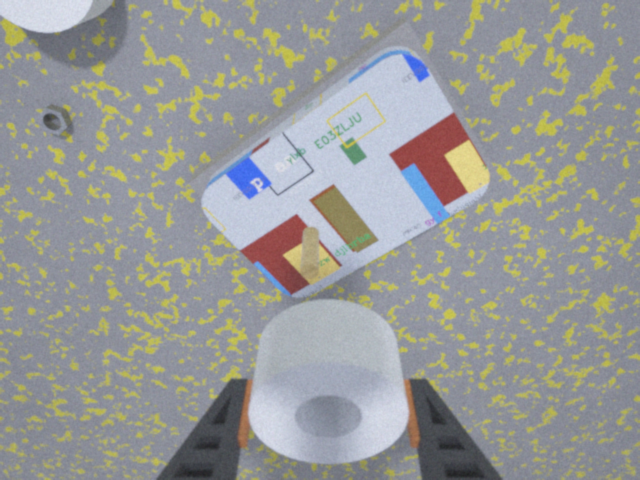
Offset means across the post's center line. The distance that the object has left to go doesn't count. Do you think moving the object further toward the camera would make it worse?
Yes

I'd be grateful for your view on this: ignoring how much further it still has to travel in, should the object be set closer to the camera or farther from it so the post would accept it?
farther

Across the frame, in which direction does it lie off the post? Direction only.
right

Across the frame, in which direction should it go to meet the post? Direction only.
left

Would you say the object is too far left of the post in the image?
No
